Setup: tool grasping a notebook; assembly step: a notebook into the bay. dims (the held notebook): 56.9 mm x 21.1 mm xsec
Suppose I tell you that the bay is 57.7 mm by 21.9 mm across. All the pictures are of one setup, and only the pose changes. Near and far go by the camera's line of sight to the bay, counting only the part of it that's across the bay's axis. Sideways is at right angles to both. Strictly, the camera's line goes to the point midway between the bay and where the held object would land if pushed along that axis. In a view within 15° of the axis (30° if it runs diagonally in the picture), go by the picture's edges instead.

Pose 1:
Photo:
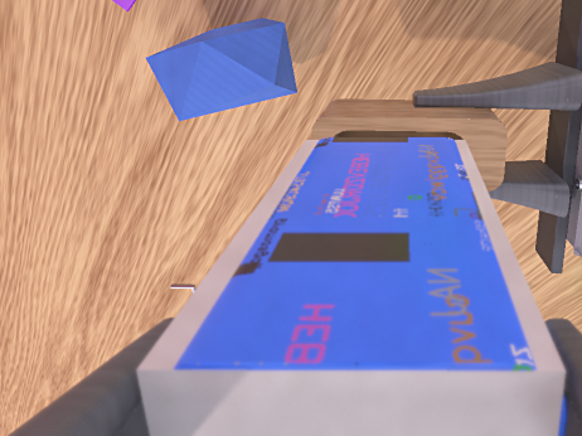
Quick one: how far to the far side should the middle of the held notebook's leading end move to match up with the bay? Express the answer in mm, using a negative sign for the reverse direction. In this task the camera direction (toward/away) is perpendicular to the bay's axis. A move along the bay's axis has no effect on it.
5.2
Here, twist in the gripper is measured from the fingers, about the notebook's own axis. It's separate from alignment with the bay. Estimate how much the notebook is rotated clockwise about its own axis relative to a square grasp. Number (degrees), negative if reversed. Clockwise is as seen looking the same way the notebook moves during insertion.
0
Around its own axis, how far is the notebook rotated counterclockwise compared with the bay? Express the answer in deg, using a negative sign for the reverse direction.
1
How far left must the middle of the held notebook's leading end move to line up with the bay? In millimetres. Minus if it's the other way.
-3.7
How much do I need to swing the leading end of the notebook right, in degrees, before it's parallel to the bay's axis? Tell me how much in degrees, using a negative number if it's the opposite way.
0

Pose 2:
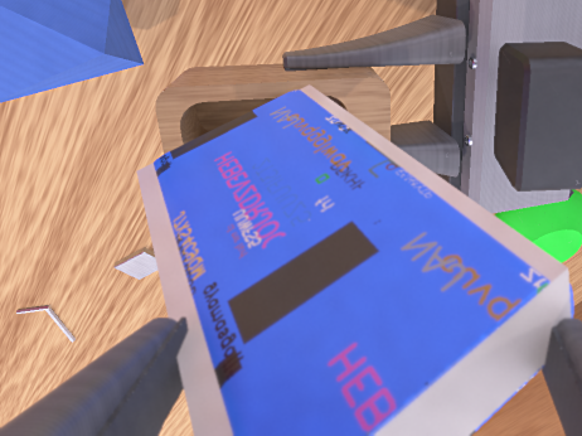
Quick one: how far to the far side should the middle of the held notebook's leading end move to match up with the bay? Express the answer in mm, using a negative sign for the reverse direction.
-2.1
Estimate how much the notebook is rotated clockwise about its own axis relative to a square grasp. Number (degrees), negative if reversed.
-16
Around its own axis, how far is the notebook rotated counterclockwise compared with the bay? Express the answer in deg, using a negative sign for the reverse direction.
19
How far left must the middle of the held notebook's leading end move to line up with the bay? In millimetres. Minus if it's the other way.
-6.3
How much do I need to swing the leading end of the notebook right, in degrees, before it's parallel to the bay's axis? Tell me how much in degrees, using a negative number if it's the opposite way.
20

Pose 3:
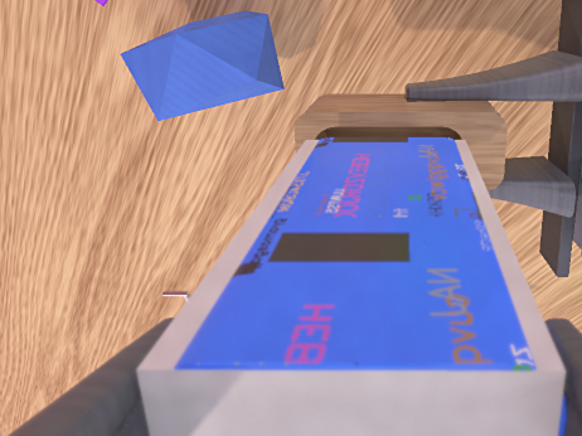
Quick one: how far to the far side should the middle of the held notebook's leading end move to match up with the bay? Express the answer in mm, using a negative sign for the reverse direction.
0.0
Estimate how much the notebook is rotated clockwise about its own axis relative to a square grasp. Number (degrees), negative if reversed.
0
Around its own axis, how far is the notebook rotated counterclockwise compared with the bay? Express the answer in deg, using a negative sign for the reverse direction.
0
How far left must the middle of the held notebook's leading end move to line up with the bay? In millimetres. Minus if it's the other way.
0.0
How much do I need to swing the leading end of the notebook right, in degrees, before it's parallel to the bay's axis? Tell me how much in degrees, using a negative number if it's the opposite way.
0

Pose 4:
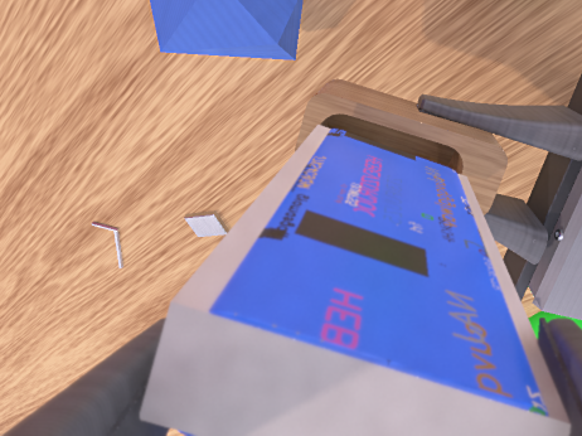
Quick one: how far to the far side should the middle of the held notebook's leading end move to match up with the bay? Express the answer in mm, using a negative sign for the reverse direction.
-2.8
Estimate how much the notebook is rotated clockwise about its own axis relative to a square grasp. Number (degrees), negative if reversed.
20
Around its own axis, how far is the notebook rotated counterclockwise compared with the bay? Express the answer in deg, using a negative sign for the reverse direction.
-3
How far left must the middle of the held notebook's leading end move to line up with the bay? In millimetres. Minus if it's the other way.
-0.5
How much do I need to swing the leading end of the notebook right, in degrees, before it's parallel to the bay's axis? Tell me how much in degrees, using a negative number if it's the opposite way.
0

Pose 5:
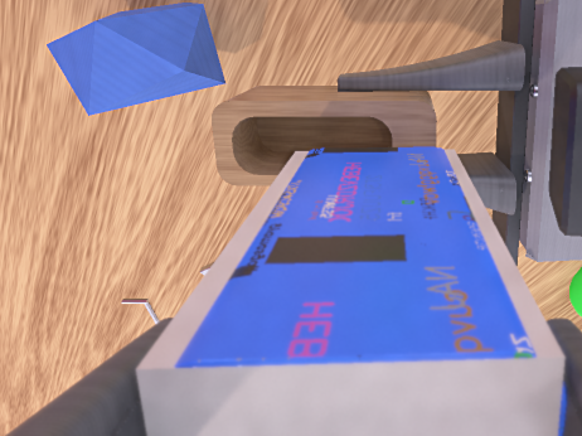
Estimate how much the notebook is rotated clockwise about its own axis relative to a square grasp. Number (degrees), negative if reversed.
0
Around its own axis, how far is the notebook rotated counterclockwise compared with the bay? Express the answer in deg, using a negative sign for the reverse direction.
0
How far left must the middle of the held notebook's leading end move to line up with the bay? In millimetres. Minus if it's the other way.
25.4
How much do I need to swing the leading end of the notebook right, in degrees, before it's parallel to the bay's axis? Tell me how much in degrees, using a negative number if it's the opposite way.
2

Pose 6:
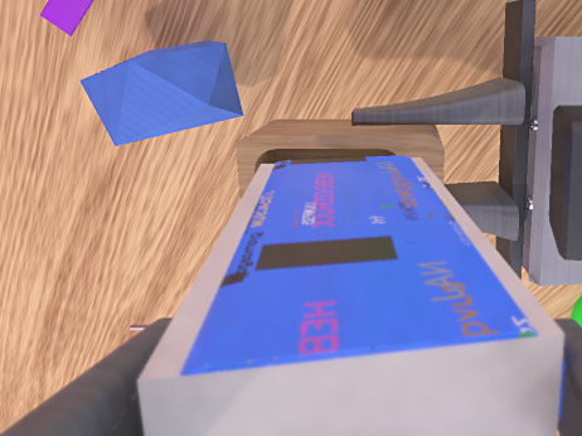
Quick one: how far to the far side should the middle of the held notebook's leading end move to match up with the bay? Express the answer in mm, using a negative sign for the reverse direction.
4.2
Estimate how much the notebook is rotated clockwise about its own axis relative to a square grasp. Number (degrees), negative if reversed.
0
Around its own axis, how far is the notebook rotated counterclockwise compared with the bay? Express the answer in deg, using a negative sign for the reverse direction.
0
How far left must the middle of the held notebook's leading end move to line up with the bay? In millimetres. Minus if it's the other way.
7.0
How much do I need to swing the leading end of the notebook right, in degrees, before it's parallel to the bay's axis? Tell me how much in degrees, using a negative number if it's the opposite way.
8

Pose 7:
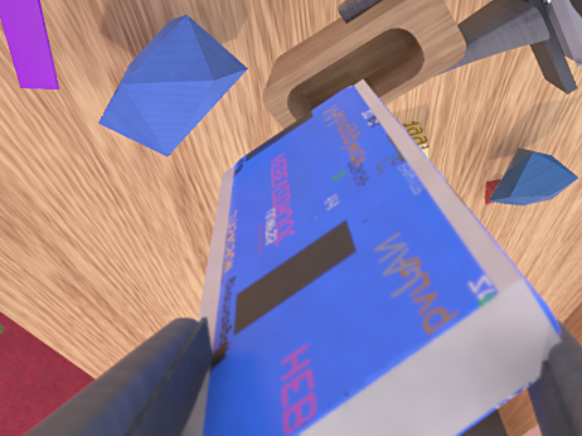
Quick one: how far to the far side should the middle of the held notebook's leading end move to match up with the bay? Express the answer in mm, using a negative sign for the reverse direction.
-12.4
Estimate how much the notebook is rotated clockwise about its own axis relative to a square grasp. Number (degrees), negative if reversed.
-30
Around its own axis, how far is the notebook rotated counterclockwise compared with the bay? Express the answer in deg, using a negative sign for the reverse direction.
-1
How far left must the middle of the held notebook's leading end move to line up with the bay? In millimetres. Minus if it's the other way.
-15.4
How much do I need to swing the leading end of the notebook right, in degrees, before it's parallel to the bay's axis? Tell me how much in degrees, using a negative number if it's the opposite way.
9

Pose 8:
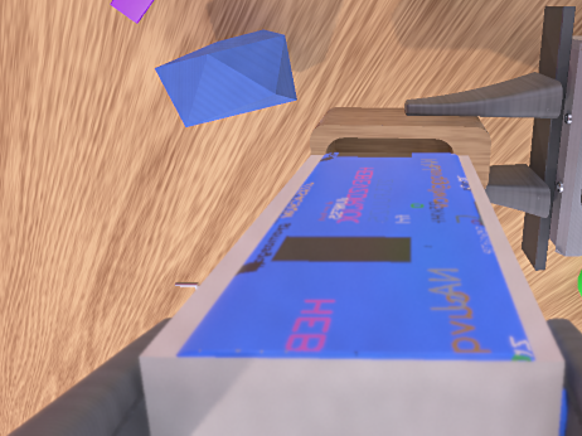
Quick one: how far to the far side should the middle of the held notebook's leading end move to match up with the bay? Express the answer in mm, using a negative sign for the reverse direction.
6.8
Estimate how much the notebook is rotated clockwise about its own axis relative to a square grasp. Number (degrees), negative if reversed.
0
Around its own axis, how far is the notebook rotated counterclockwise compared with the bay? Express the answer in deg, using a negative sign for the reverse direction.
1
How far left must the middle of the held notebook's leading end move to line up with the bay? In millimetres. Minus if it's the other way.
1.1
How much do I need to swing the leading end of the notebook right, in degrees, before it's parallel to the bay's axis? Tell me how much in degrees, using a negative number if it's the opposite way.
-1
